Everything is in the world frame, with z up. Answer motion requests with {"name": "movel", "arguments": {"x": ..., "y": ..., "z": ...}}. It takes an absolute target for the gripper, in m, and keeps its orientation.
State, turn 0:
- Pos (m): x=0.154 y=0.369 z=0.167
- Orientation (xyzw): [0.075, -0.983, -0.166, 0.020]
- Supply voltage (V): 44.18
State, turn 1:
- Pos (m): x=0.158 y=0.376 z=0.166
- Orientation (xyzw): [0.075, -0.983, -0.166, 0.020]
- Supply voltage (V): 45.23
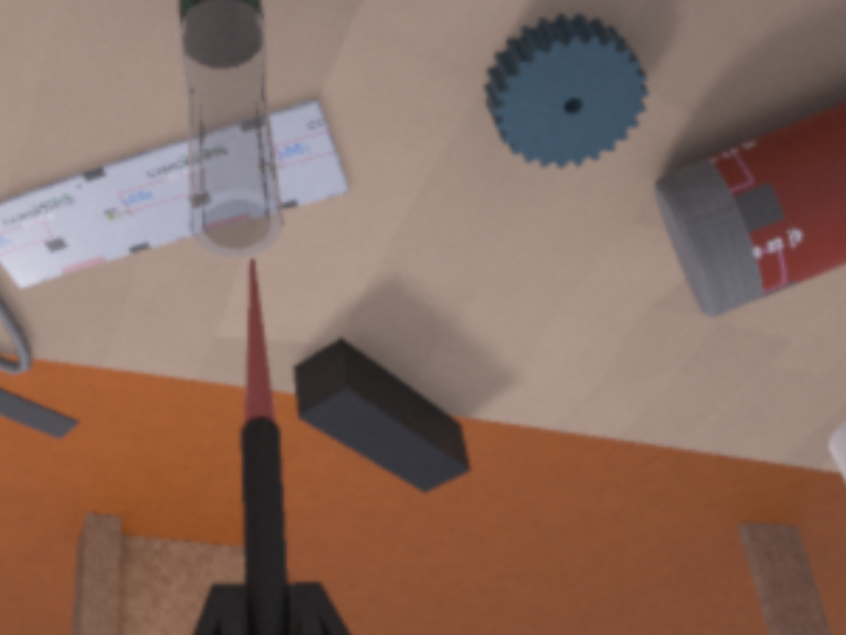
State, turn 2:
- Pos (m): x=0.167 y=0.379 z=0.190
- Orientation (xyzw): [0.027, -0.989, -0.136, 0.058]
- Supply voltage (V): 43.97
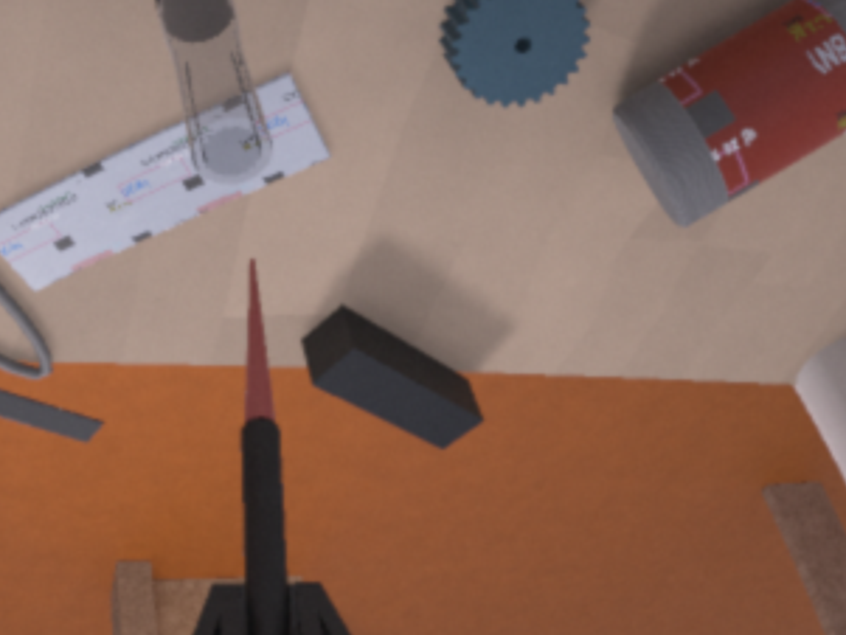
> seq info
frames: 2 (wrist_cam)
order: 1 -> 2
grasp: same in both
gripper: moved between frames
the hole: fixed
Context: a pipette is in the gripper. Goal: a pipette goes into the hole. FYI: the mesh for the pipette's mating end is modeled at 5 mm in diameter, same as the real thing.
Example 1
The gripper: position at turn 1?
x=0.158 y=0.376 z=0.166

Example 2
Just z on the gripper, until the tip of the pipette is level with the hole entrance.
{"name": "movel", "arguments": {"x": 0.167, "y": 0.379, "z": 0.163}}
